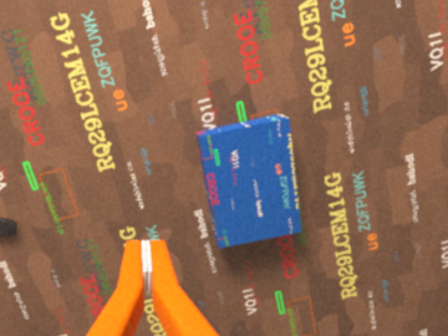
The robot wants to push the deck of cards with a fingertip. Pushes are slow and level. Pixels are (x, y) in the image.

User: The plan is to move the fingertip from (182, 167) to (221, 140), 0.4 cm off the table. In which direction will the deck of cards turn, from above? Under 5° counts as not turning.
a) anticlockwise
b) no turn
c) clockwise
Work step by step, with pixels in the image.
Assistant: In the image, it goes mostly right.
The center of mass is at (248, 182).
The push's line passes above the center of mass.
Pushing right, above the center of mass, turns it clockwise.
Answer: c
